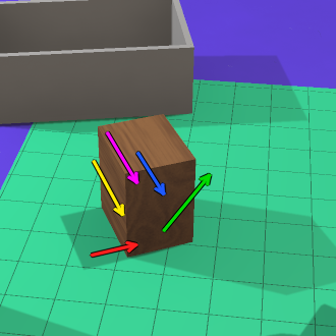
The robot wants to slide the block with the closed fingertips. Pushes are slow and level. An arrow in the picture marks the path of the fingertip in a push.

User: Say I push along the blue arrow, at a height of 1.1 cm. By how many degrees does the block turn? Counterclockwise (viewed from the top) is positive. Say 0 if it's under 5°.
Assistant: -36

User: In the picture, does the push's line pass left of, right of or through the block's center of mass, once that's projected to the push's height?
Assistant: Right of it

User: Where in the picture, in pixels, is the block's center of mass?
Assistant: [145, 184]

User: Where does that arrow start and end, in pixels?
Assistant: From [138, 153] to [163, 193]
